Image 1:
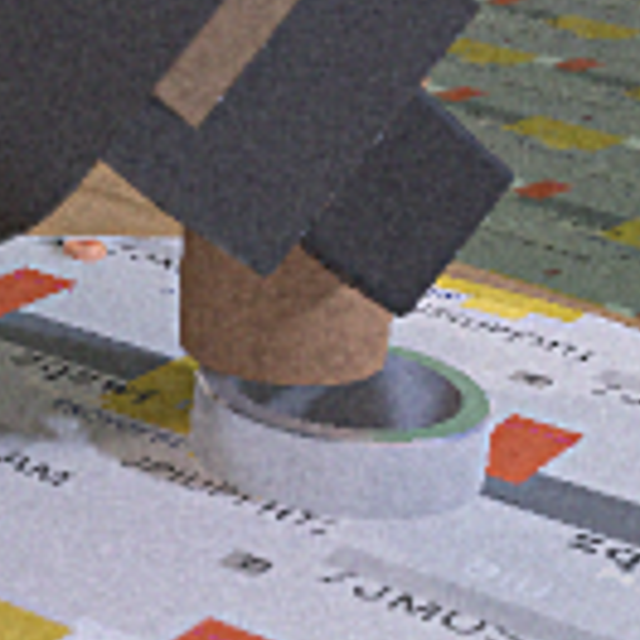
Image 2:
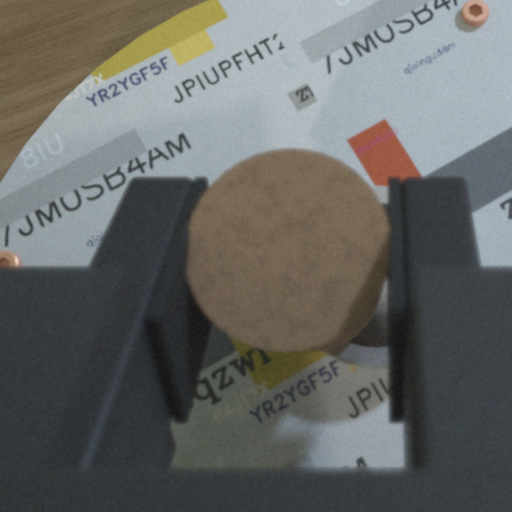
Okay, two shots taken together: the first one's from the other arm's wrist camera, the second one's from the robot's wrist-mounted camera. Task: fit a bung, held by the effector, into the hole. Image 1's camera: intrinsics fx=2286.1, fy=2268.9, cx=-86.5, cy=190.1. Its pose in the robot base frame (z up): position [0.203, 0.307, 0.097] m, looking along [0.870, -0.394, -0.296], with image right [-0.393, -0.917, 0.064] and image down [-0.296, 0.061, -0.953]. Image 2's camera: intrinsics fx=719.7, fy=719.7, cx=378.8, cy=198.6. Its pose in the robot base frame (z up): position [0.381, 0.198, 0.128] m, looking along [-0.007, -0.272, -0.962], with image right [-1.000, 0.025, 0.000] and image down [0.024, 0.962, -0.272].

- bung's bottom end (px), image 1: (281, 347)
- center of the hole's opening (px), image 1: (344, 384)
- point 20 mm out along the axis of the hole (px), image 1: (368, 197)
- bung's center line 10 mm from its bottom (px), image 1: (289, 257)
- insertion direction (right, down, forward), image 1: [-0.06, 0.95, 0.30]
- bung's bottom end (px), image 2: (314, 282)
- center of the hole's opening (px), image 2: (375, 273)
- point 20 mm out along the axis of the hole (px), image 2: (374, 247)
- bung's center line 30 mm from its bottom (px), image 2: (289, 248)
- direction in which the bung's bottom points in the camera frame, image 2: [0.01, 0.25, 0.97]
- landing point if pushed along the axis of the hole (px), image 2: (314, 283)
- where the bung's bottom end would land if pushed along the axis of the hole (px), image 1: (281, 351)
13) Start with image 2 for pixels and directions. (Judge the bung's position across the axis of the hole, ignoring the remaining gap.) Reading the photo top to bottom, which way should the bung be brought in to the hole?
Toward the top
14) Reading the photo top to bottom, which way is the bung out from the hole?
Toward the bottom
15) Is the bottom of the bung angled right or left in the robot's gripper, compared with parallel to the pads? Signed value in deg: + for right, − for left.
1
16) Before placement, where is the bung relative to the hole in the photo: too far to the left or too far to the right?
It's too far to the left.
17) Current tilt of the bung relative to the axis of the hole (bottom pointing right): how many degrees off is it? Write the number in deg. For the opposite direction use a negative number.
1
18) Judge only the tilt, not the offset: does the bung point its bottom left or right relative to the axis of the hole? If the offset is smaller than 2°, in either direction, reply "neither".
neither
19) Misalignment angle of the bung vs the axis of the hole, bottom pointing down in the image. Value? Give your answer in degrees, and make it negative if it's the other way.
-1
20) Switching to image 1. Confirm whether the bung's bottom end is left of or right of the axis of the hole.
left
